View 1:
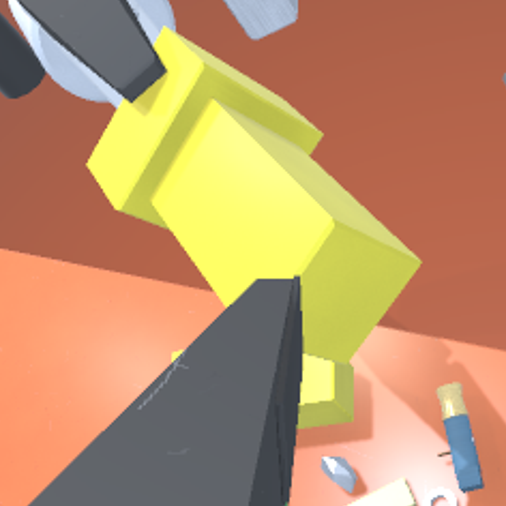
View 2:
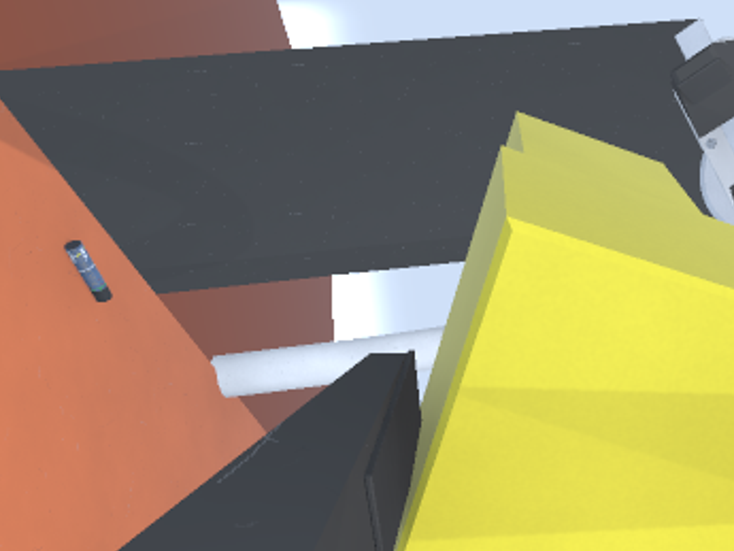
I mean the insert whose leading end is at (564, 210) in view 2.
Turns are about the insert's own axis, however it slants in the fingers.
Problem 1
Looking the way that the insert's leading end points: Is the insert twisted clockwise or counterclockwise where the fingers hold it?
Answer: Clockwise
